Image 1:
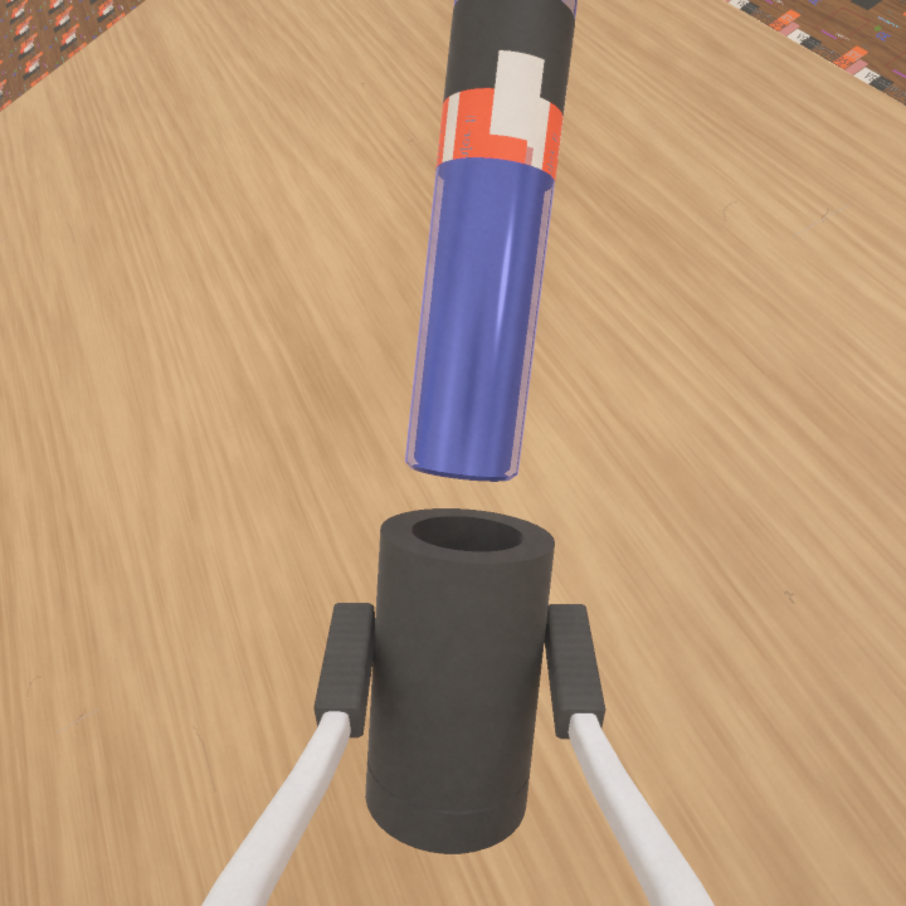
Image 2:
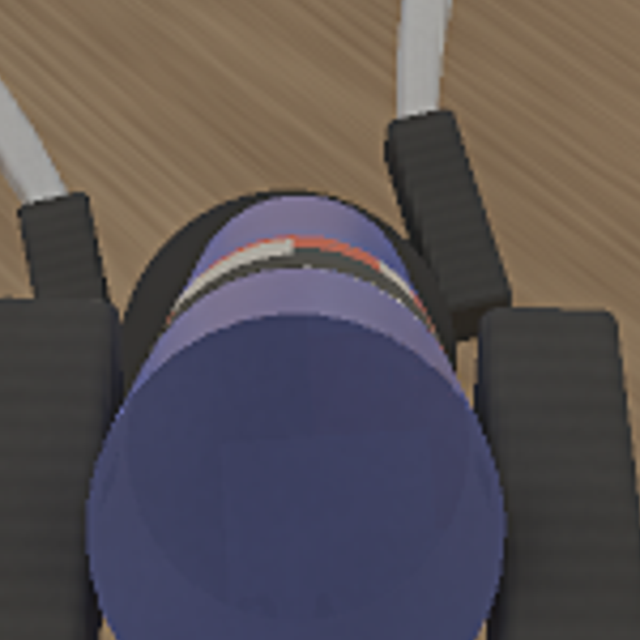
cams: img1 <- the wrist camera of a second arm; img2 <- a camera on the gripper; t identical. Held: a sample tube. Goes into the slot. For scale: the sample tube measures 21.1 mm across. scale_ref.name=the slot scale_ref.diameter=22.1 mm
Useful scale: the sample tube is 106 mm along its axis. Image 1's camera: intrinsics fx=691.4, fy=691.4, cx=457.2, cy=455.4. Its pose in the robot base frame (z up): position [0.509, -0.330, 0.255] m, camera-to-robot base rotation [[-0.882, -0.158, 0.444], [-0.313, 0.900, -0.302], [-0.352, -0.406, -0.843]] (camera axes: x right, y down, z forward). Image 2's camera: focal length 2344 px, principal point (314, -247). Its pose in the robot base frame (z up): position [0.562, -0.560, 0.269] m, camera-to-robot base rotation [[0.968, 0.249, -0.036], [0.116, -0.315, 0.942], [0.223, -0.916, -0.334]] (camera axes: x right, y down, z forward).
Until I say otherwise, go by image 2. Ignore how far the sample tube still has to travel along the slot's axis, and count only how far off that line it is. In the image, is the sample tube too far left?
No
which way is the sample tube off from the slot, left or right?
right
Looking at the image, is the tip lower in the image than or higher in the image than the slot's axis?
Higher
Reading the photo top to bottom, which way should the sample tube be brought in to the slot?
Toward the bottom
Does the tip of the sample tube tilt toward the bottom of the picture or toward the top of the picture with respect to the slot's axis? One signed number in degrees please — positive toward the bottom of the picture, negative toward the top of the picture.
-6
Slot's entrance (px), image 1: (467, 532)
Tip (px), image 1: (460, 472)
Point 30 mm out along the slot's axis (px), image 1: (480, 379)
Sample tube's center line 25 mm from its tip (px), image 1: (476, 336)
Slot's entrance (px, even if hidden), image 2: (286, 363)
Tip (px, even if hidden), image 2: (300, 307)
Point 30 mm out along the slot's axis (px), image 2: (290, 373)
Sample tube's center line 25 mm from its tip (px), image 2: (299, 338)
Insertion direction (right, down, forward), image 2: [-0.02, 0.22, 0.97]
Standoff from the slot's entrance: 13.1 mm
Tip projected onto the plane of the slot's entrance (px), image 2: (298, 306)
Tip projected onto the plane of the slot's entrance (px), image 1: (455, 539)
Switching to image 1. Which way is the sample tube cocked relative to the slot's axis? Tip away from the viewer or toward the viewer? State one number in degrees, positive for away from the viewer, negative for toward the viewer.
-5
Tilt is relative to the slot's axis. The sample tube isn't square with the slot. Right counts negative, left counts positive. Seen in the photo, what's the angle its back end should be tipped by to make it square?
2°
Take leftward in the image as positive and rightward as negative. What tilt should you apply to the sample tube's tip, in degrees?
-2°
